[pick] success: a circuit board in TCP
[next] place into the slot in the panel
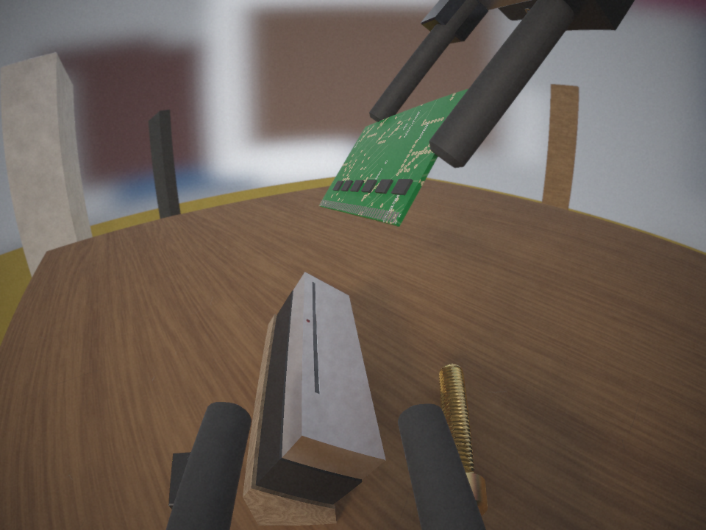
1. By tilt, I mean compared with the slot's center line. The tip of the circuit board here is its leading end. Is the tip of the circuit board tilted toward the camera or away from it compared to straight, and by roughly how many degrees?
Toward the camera, 14°
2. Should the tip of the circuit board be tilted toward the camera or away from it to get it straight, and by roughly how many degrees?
Away from the camera, 14°
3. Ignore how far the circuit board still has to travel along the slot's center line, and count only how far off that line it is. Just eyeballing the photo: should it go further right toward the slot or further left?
It should go further right.
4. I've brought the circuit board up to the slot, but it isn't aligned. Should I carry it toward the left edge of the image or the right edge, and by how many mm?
The right edge, 16 mm
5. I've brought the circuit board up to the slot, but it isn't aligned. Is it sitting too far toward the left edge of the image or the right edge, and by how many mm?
The left edge, 16 mm
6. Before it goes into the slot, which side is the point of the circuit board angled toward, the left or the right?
It's angled toward the right.
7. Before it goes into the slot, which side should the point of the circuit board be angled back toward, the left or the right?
It should be angled back toward the left.
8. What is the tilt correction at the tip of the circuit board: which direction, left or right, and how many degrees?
Left, 5°
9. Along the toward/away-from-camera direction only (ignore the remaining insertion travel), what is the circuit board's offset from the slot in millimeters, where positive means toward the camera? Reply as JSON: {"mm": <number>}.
{"mm": 5}
